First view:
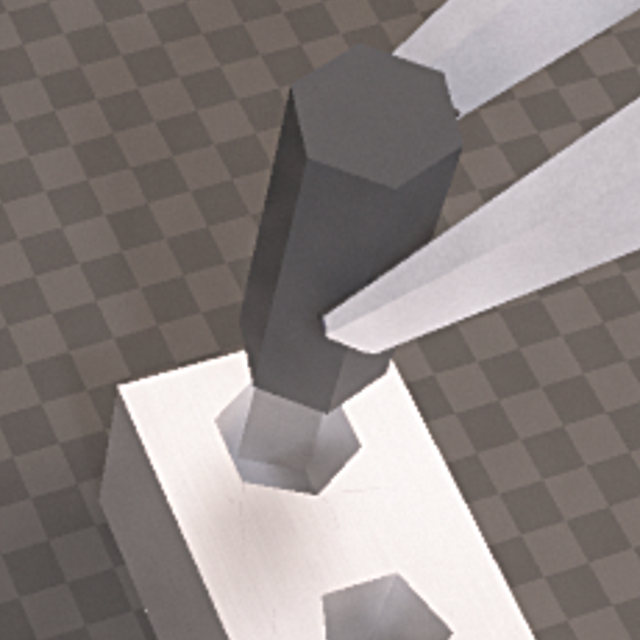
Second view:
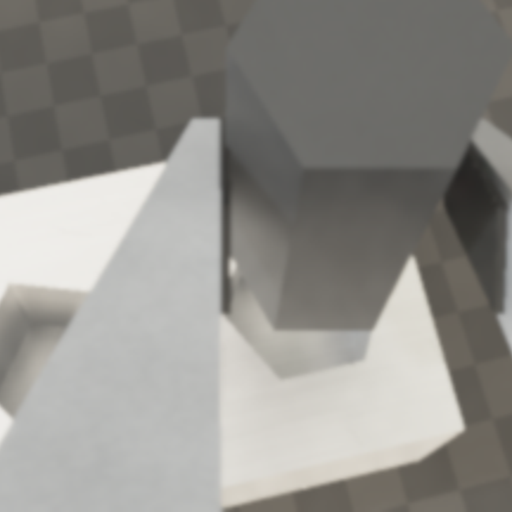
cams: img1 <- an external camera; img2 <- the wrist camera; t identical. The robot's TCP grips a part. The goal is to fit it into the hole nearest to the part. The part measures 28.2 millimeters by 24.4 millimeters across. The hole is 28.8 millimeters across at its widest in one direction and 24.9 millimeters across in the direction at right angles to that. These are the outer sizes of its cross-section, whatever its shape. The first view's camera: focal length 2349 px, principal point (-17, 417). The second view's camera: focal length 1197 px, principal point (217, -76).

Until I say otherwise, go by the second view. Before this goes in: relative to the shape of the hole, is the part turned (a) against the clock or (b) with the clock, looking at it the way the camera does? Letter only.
b

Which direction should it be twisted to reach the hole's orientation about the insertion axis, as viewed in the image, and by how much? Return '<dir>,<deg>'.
counterclockwise,12

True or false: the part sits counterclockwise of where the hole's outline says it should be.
False.
